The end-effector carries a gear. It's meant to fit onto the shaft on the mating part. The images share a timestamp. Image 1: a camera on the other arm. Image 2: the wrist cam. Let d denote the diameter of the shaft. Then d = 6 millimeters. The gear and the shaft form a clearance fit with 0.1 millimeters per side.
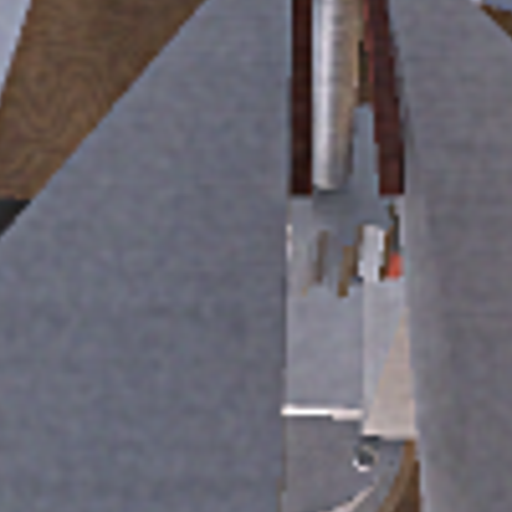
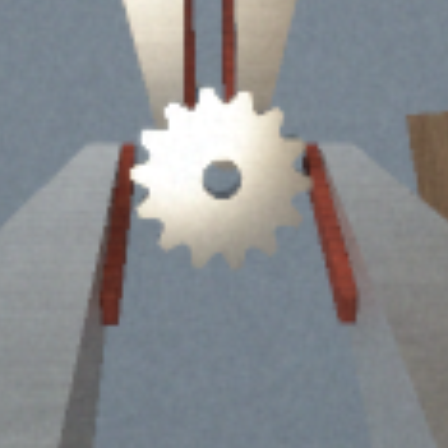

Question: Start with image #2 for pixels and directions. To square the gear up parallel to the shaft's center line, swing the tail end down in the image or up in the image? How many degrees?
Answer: 4° down

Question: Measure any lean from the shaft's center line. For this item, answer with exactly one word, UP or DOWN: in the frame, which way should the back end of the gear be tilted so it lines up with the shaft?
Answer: DOWN
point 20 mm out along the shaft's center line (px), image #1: (326, 262)
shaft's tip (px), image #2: (226, 152)
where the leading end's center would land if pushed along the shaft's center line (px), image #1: (319, 152)
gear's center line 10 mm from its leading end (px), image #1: (313, 214)

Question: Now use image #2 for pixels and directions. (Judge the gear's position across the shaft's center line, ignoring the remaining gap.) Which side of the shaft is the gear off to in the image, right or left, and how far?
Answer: Left, 1 mm

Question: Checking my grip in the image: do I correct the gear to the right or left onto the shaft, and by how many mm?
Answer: Right, 1 mm
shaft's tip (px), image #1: (330, 169)
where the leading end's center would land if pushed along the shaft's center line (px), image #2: (218, 169)
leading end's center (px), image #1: (319, 162)
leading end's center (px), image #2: (219, 171)

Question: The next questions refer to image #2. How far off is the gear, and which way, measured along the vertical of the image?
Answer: 3 mm toward the bottom

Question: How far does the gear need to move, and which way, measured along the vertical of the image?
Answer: 3 mm toward the top
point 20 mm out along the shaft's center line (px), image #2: (240, 175)

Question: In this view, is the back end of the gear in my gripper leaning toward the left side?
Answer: Yes

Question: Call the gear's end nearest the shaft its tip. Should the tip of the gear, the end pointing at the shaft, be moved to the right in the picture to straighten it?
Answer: No

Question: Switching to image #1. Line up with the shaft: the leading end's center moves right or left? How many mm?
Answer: 1 mm right

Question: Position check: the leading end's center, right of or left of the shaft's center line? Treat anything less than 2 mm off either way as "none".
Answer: none
